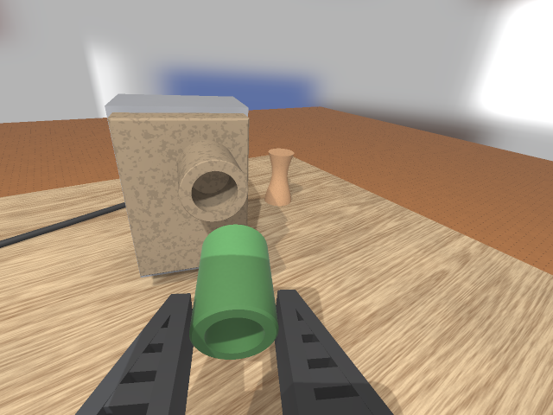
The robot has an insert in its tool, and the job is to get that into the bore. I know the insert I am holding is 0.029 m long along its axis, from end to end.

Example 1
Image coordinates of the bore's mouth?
[215, 192]

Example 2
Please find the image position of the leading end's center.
[235, 250]

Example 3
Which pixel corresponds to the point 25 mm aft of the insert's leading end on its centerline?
[234, 321]

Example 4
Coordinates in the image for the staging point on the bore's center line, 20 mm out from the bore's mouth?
[222, 214]

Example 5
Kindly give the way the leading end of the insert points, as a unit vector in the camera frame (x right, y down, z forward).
[-0.12, -0.55, 0.83]

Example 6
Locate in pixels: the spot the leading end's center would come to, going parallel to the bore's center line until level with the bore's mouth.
[215, 190]

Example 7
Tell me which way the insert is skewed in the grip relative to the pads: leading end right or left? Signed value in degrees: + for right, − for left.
0

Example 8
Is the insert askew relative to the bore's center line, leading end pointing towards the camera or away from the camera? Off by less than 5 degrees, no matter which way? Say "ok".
ok

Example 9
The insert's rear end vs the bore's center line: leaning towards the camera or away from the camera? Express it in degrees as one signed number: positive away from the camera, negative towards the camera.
2

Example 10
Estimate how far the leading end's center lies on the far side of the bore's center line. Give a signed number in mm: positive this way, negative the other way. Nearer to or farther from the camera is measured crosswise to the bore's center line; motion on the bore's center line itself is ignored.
-1.1
